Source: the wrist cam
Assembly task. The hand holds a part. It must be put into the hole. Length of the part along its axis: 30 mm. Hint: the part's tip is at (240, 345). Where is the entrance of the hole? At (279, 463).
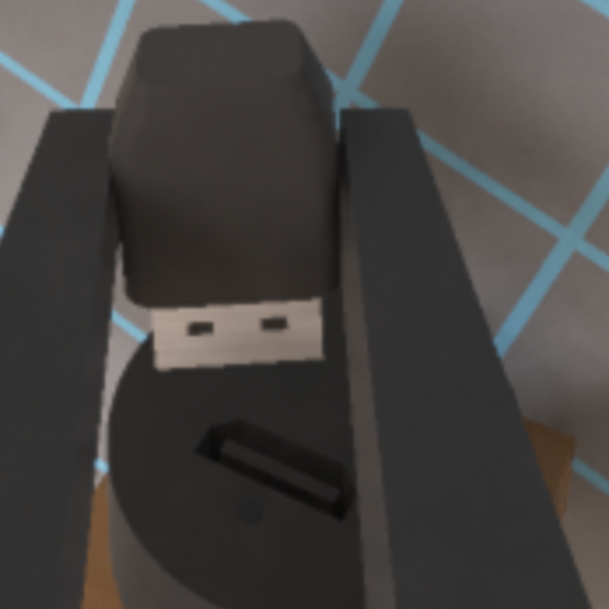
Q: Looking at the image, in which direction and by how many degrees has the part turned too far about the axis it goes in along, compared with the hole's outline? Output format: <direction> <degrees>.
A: counterclockwise 28.5

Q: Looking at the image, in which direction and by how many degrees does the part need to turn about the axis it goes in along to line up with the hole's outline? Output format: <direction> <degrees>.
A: clockwise 28.5

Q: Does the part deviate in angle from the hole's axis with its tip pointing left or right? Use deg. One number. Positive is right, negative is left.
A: +3.9

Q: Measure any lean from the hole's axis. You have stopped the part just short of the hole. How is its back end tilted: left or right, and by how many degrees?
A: Left, 3.9°

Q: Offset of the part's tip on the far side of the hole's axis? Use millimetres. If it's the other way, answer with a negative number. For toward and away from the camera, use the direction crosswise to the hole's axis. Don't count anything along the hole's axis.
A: +2

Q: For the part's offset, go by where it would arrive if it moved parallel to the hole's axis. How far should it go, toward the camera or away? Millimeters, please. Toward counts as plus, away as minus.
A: +2 mm

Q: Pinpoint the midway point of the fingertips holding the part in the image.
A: (230, 152)

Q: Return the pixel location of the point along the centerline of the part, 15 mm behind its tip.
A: (230, 202)

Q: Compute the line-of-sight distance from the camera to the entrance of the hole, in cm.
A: 14.4 cm

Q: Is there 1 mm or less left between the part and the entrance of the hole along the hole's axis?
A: no

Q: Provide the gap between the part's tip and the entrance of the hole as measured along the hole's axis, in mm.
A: 12

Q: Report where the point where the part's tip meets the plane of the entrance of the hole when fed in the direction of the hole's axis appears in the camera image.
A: (238, 445)
